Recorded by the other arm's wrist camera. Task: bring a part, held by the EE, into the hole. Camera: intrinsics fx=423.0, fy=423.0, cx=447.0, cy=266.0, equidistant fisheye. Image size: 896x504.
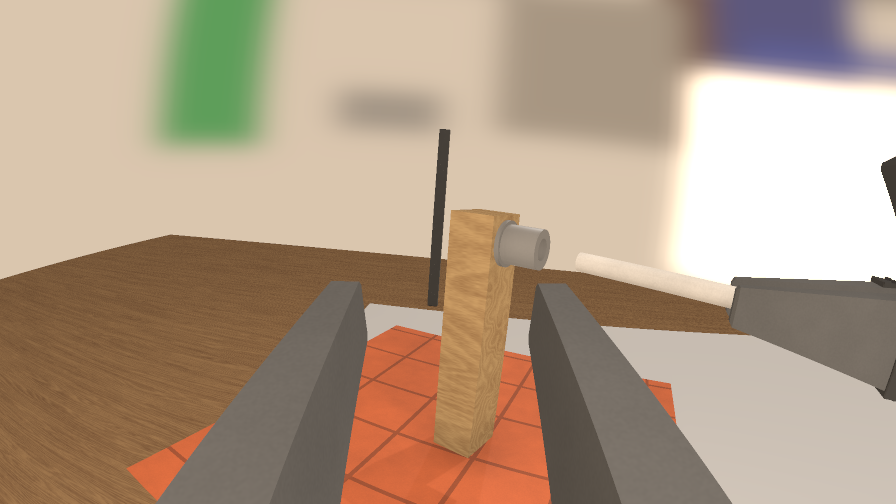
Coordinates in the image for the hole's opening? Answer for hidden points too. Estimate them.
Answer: x=542, y=250
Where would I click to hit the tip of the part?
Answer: x=579, y=261
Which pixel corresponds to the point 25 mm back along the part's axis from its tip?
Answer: x=624, y=271
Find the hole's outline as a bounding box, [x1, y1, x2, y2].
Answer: [537, 238, 546, 261]
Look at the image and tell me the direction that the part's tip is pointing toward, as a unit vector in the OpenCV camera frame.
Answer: [-0.70, -0.20, 0.69]
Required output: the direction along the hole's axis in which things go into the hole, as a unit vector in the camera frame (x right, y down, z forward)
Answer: [-0.82, -0.18, 0.55]
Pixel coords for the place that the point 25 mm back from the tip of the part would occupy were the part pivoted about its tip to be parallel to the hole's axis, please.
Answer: x=626, y=270
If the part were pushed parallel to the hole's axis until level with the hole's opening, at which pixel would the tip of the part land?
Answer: x=540, y=254
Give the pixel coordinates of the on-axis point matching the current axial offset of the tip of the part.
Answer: x=581, y=257
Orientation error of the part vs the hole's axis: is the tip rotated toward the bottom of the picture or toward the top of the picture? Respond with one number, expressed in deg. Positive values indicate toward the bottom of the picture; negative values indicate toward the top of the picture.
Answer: -1
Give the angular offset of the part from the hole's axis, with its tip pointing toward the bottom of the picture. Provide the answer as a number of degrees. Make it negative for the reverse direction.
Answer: -1
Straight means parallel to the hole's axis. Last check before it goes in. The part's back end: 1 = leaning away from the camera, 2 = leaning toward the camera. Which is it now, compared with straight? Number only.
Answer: 2
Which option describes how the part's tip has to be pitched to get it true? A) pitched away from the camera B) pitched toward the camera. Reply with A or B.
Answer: B
